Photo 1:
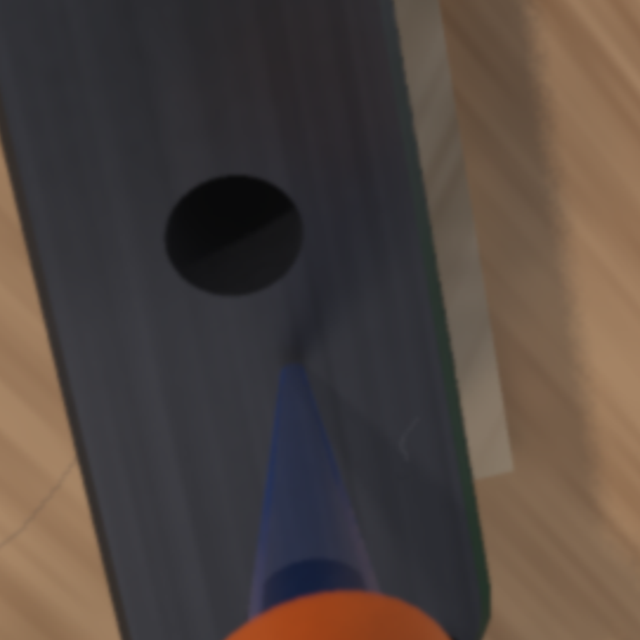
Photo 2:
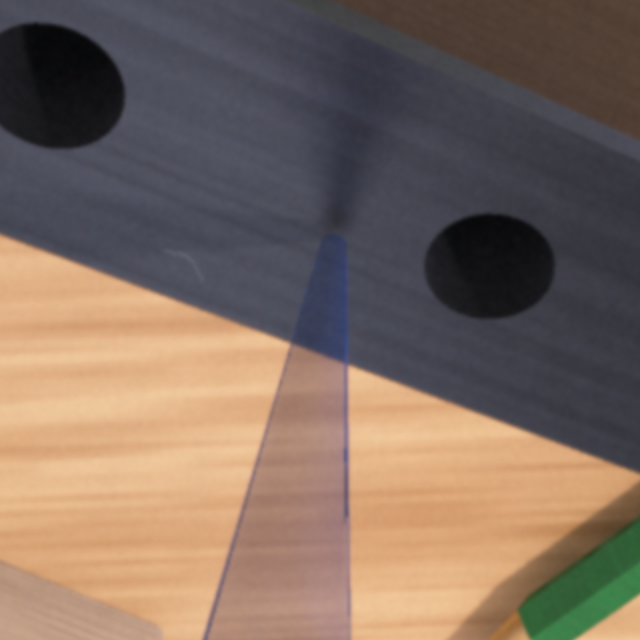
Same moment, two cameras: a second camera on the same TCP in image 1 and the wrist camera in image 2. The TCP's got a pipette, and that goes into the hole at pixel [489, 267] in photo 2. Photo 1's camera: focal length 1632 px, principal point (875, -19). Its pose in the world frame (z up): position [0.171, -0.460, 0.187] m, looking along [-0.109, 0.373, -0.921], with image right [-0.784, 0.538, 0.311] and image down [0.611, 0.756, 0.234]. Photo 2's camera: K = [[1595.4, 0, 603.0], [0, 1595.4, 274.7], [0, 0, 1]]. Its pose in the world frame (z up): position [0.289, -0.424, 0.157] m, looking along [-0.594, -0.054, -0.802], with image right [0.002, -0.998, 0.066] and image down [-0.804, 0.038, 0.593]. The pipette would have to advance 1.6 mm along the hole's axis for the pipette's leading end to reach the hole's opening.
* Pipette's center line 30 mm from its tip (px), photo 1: (311, 565)
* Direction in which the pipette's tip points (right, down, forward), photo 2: [-0.04, -0.64, 0.77]
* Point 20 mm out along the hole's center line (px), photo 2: (492, 430)
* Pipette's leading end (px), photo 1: (292, 374)
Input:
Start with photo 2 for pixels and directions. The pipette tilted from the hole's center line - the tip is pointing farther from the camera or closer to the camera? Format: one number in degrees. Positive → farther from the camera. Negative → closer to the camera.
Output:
-3.2
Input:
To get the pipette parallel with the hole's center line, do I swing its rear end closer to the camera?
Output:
Yes
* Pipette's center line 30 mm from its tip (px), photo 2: (293, 529)
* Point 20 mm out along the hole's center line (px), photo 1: (220, 340)
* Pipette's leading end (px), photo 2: (333, 244)
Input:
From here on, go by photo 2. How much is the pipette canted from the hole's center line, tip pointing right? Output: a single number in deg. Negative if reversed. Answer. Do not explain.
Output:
1.0
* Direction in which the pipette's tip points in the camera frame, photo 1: [-0.36, -0.22, 0.91]
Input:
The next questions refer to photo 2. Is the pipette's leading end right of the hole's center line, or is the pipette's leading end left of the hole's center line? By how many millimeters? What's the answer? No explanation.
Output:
Left, 12.7 mm
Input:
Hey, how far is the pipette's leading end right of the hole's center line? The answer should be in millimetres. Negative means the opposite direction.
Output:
-12.7
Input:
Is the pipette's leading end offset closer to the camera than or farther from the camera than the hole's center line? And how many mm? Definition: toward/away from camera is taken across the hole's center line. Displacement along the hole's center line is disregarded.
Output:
Closer, 2.7 mm
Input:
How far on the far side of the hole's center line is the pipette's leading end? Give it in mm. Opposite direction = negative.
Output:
-2.7
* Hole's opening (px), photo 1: (234, 236)
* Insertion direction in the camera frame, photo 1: [-0.31, -0.23, 0.92]
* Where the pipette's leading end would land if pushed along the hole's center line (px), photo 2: (335, 232)
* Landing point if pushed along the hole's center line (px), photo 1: (293, 365)
